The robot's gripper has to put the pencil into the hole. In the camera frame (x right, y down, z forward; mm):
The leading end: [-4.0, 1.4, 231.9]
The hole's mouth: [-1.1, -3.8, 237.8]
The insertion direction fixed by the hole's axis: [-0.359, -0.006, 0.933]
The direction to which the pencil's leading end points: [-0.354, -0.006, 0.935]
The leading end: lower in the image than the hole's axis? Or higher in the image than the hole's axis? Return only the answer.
lower
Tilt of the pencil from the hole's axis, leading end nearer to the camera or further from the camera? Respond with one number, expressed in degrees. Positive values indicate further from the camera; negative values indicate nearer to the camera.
0
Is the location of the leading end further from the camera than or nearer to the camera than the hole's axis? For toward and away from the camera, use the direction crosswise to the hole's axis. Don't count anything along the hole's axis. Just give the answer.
nearer
